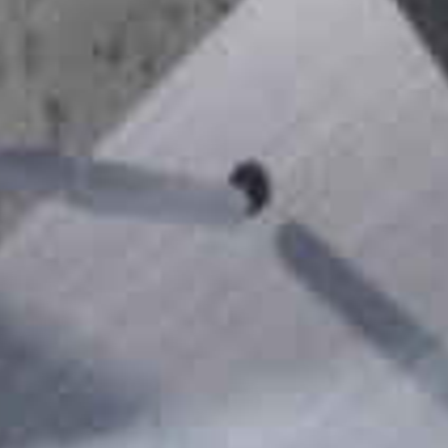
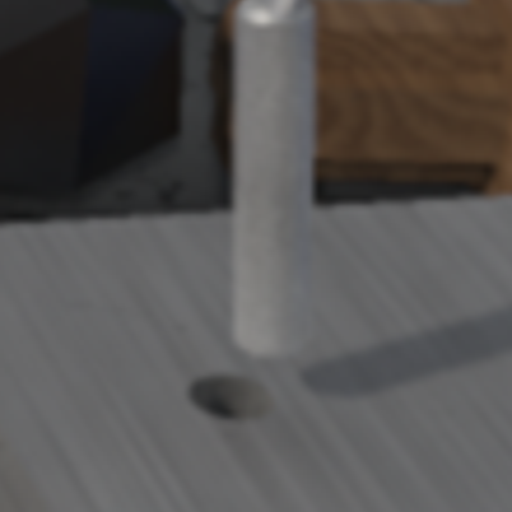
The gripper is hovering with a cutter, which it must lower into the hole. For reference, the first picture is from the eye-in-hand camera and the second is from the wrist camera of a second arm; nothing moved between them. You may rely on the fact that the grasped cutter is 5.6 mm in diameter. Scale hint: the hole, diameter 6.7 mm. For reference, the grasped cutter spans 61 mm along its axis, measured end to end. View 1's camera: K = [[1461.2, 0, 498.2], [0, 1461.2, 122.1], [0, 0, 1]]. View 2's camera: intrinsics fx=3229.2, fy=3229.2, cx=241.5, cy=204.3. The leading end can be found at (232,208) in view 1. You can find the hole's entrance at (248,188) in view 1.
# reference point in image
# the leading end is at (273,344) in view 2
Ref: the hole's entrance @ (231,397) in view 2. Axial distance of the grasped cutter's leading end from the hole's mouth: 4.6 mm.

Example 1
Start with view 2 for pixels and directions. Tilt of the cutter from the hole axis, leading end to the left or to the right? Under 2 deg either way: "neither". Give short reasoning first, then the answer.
Leading end at (273,344)
20 mm back along its center line: (274,98)
If it were straight, that would be at (309,102)
The difference has a component of 35.3 px to the left
At about 13.96 px/mm, that's 35.3 / 13.96 = 2.5 mm
Its tail end leans asin(2.5 / 20) = 7° that way, so its leading end points to the right
=> right
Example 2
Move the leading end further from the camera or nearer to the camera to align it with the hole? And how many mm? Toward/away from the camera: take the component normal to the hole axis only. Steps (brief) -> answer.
View 2: leading end at (273,344), hole at (231,397)
View 1: leading end at (232,208), hole at (248,188)
Let g be the gap along the axis, d the offset away from view 2's camera, and s the offset to the right in view 2
s ≈ 2.5 mm
In view 2 it looks 4.3 mm out along the axis: 0.87 g + 0.49 d = 4.3
In view 1 it looks 1.8 mm out along the axis: 0.6 g - 0.78 d - 0.16 s = 1.8
Solving: g = 4.6 mm, d = 0.7 mm
=> nearer, 0.7 mm
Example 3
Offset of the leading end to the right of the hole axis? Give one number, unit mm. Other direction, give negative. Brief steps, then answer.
Leading end at (273,344), hole at (231,397)
Gap along the axis ≈ 4.6 mm
Pushed straight in, it lands at (265,397)
Its miss has a component of 33.2 px to the right
Scale that way ≈ 13.36 px/mm
Offset = 33.2 / 13.36 = 2.5 mm
=> 2.5
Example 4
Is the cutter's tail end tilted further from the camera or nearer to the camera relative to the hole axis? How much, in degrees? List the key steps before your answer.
If it were straight, the cutter would be seen about 61° from end-on
It's seen about 62° from end-on
Its tail end leans 62 - 61 = 1° further from the camera, so its leading end points nearer to the camera
=> further, 1 deg
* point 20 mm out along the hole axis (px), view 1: (134,189)
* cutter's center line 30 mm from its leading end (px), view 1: (41,176)
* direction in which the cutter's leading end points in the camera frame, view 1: [0.47, 0.16, 0.87]
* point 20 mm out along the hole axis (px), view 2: (266,158)
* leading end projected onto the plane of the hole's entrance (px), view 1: (256,208)
